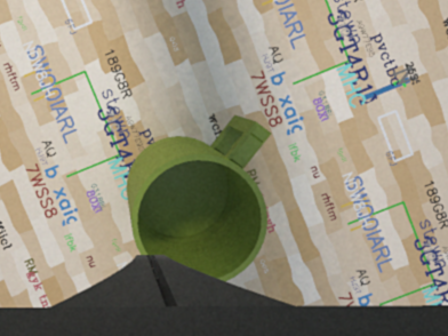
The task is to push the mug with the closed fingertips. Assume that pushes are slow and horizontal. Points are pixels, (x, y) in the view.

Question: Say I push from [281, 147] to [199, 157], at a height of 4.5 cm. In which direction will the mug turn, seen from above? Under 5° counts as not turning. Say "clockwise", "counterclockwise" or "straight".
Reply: counterclockwise

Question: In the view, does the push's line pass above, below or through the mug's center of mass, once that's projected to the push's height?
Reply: Above it

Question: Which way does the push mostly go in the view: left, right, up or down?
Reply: left
